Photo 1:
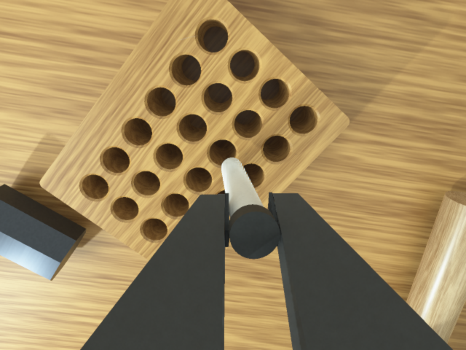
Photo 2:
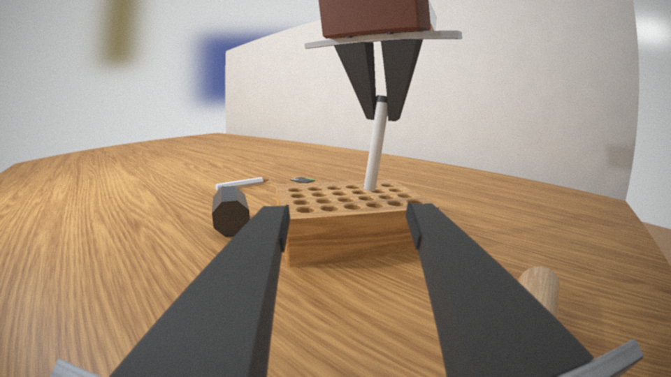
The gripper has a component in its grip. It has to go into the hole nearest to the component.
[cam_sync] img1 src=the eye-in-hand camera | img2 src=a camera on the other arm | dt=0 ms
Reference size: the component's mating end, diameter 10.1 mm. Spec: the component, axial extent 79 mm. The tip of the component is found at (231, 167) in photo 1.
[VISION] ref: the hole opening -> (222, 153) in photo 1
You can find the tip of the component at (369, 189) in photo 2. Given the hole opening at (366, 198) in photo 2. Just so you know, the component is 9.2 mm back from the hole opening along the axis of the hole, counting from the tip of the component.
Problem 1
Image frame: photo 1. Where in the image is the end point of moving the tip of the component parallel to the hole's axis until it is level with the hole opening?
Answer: (231, 161)
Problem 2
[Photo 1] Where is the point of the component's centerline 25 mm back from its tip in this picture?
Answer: (236, 180)
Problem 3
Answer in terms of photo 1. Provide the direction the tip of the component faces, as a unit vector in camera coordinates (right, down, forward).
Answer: [-0.07, -0.23, 0.97]
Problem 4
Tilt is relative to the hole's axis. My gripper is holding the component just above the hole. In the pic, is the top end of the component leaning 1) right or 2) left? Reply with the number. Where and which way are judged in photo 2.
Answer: 1
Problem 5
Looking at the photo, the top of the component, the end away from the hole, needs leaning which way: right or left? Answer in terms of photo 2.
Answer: left
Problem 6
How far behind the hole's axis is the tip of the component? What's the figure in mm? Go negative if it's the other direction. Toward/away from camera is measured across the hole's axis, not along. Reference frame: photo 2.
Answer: -6.0
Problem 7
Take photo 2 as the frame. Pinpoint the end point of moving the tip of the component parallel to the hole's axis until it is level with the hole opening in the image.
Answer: (368, 200)
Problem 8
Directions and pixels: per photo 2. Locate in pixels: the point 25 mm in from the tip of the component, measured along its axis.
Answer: (374, 160)
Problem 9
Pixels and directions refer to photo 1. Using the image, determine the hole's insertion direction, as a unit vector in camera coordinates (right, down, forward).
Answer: [-0.01, -0.34, 0.94]
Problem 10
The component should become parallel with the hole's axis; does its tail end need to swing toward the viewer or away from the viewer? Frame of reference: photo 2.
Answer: toward
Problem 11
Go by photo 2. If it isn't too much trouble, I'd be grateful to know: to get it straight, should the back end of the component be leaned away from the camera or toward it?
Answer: Toward
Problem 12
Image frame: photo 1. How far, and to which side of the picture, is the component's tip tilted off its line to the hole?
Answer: 4° to the left
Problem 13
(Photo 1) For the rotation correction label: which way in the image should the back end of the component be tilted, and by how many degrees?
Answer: Left, 4°
